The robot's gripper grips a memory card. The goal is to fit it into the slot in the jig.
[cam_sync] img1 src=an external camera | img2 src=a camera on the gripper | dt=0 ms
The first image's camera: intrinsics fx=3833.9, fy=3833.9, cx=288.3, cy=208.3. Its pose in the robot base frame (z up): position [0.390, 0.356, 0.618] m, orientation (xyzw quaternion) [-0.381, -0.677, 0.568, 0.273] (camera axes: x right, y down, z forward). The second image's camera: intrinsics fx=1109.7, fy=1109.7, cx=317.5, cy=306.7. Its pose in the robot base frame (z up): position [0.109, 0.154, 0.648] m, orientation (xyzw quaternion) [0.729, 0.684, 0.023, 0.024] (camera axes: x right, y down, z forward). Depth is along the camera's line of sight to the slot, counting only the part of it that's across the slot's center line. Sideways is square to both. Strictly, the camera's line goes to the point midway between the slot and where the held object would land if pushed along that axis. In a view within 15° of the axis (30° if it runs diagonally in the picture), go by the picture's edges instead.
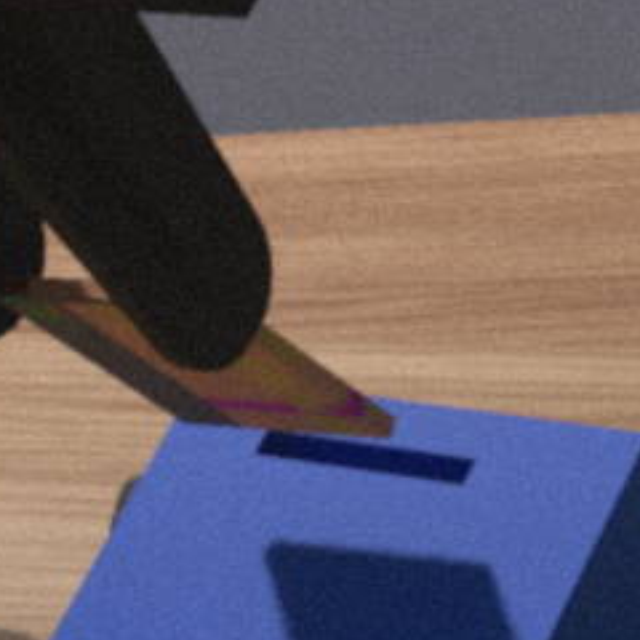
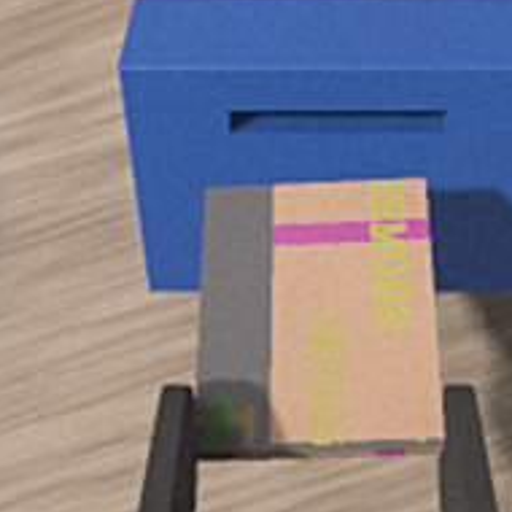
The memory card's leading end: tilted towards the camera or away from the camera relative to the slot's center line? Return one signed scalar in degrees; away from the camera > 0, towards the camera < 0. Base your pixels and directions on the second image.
-15
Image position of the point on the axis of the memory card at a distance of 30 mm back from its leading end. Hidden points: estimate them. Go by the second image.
(318, 435)
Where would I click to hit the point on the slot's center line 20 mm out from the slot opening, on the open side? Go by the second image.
(340, 232)
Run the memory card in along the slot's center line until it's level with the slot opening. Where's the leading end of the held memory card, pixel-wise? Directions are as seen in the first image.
(329, 476)
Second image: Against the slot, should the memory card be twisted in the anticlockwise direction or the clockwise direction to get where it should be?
clockwise
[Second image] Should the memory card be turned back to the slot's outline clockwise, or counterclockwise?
clockwise
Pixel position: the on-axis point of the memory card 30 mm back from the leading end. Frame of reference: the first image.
(110, 298)
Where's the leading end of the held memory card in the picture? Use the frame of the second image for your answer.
(315, 188)
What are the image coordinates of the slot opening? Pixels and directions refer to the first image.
(363, 456)
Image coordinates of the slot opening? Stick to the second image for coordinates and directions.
(337, 122)
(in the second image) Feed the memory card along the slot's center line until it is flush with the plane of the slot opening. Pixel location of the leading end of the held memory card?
(315, 142)
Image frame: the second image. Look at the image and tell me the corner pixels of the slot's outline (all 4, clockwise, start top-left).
(228, 110), (447, 110), (445, 133), (229, 133)
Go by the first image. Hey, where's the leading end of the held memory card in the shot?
(289, 421)
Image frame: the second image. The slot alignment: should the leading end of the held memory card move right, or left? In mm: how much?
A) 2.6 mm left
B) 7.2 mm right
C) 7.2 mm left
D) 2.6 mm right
D
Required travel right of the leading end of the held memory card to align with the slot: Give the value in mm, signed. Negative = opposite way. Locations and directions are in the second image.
2.6
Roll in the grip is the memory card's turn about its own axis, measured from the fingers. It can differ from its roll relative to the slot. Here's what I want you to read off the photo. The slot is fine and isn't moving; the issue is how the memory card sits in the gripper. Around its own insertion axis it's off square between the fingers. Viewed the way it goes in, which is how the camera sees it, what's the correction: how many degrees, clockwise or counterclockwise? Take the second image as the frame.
3 degrees clockwise
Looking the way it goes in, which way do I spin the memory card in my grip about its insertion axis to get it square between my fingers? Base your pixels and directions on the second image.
Clockwise
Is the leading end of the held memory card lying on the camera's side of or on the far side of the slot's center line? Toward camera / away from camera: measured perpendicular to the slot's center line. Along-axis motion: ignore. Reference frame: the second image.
far side
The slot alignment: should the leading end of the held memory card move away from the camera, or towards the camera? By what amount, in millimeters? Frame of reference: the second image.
towards, 2.7 mm
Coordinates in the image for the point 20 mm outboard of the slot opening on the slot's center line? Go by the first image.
(271, 329)
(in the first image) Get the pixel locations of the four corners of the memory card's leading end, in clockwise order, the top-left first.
(191, 404), (397, 418), (391, 440), (185, 424)
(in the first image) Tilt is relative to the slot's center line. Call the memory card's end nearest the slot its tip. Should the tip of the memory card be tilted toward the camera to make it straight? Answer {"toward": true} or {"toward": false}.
{"toward": true}
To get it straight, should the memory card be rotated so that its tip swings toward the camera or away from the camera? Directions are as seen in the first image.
Toward the camera
